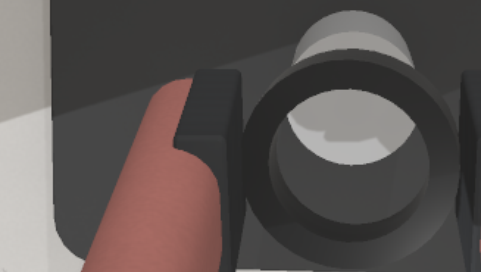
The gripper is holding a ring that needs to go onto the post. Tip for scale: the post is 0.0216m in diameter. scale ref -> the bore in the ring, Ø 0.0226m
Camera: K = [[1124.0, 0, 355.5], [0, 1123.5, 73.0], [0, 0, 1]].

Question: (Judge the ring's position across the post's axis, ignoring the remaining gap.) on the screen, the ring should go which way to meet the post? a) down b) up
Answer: b
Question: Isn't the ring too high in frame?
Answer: No
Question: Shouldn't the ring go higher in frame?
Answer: Yes
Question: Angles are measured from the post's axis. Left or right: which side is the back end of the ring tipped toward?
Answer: Left
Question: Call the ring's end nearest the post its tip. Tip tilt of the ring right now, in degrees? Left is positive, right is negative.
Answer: -6°
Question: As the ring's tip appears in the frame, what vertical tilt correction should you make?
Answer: Tip tilted down
